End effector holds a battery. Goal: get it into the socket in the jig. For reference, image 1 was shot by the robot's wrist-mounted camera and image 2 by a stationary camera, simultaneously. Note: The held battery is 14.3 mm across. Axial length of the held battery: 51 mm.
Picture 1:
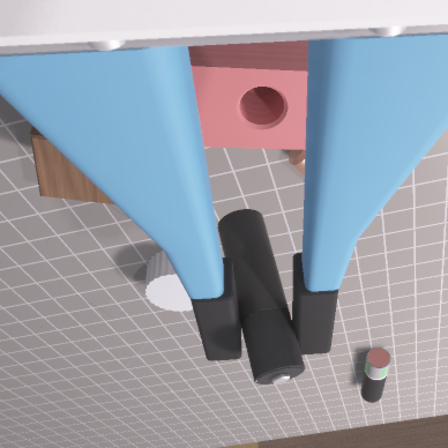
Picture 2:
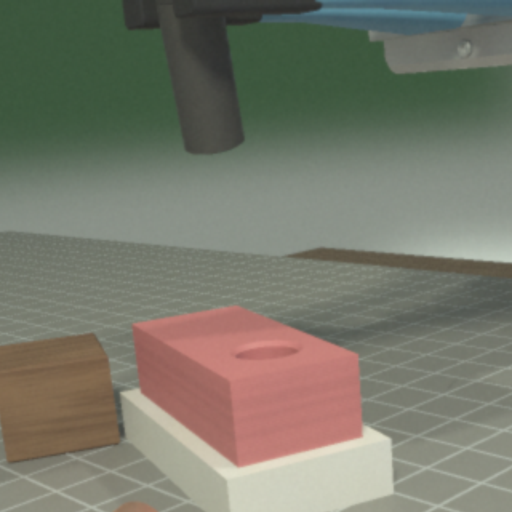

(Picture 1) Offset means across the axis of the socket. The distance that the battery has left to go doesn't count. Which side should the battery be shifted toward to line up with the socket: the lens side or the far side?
the lens side

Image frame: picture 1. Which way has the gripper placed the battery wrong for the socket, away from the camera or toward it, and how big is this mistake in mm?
Away from the camera, 4 mm.

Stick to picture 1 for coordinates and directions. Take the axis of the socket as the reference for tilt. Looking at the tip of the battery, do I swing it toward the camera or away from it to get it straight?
Away

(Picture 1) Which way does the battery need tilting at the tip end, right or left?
Right

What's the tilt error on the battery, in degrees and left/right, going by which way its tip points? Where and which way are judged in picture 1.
10° left

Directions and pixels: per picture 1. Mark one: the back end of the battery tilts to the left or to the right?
right

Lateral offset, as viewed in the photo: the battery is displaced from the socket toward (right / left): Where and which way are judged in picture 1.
Left
